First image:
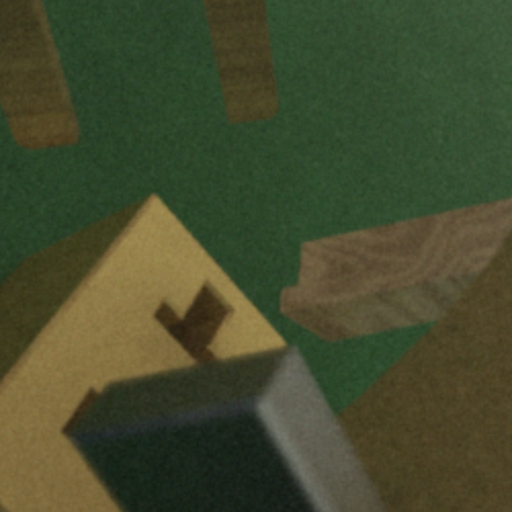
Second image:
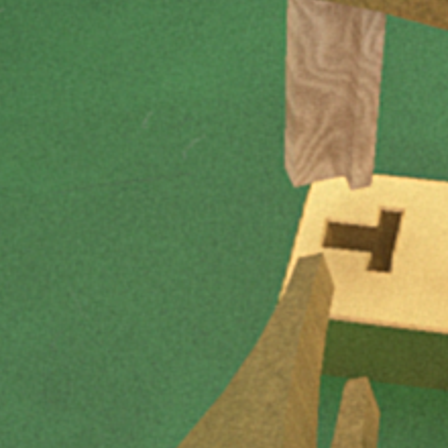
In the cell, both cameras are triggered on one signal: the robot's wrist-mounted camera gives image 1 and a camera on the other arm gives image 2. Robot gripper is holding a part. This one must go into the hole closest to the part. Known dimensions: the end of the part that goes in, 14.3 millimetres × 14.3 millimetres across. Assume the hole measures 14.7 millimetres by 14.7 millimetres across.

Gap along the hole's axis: 1.3 cm
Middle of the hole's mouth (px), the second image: [360, 236]
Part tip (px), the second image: [324, 171]
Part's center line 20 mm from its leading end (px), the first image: [419, 264]
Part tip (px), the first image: [306, 288]
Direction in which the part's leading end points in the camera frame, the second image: [-0.14, 0.69, 0.71]

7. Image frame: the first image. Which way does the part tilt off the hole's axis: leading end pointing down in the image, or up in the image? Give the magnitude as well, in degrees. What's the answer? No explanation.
13° up
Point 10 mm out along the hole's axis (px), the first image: [257, 296]
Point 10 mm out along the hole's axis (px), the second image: [355, 207]
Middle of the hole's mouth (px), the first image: [204, 322]

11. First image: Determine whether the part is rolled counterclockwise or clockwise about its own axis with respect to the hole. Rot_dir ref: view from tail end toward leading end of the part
Counterclockwise
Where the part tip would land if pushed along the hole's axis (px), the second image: [332, 210]
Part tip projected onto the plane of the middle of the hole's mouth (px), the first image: [239, 321]

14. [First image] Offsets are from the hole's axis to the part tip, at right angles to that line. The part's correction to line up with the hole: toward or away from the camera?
Toward

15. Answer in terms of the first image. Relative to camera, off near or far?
Far
